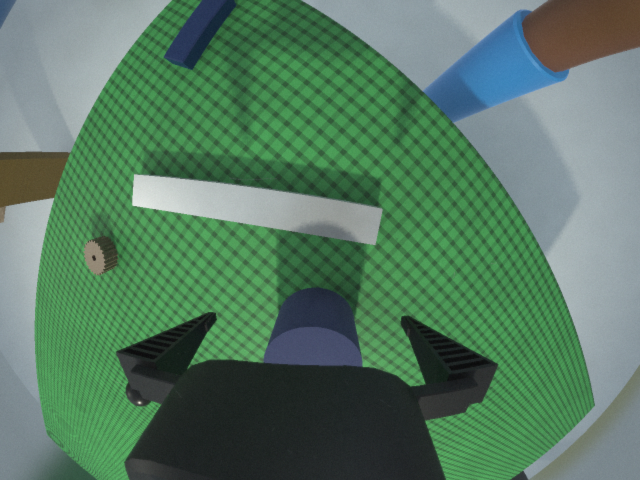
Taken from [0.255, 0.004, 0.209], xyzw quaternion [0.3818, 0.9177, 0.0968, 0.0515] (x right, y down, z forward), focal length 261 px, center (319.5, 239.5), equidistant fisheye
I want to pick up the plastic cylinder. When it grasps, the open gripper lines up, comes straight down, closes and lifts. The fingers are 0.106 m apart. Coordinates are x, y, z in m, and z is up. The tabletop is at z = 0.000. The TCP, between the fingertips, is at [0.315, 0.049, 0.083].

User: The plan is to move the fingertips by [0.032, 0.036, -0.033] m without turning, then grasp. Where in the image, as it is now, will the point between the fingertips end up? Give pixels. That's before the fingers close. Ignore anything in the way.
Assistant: [314, 353]

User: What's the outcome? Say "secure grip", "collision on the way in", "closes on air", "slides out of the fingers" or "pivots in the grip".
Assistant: secure grip

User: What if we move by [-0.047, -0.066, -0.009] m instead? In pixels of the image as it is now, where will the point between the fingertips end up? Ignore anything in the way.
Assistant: [278, 171]

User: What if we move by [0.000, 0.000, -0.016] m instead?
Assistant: [308, 307]

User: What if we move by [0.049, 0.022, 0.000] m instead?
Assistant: [279, 385]

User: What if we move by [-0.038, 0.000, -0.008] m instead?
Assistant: [355, 270]

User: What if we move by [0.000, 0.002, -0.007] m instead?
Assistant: [309, 316]

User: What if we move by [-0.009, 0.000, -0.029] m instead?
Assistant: [319, 289]

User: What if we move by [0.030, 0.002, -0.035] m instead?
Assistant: [282, 323]

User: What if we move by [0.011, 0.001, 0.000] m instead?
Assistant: [294, 334]
